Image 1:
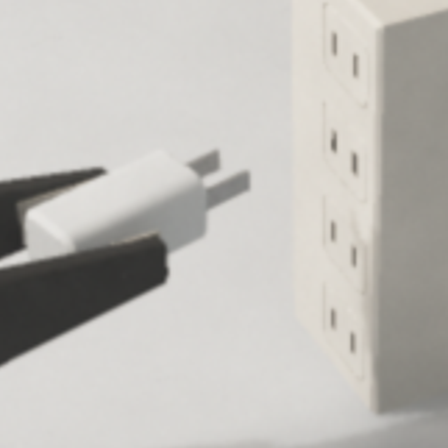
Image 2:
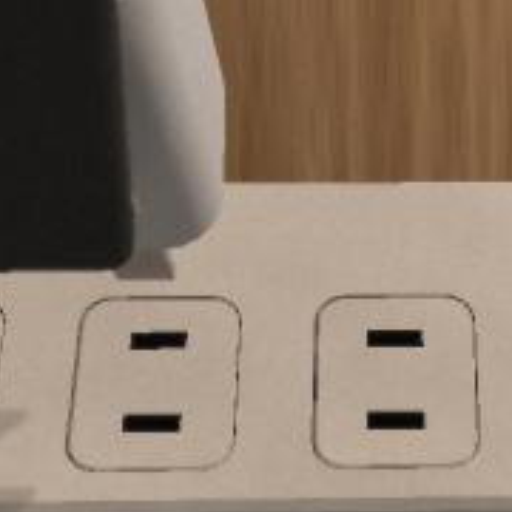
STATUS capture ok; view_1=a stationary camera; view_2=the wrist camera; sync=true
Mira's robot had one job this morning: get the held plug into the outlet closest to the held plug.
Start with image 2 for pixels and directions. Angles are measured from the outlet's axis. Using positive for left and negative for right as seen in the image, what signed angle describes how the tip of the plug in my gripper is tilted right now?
-4°

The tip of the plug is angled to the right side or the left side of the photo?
It is angled to the right side.

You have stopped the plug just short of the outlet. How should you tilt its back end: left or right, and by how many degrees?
Right, 4°

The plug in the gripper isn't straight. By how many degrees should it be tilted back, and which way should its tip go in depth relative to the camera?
13°, tip toward the camera

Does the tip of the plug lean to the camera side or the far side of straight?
It leans to the far side, by 13°.

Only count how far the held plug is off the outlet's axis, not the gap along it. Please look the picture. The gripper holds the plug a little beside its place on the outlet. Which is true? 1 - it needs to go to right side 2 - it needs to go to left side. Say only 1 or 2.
2
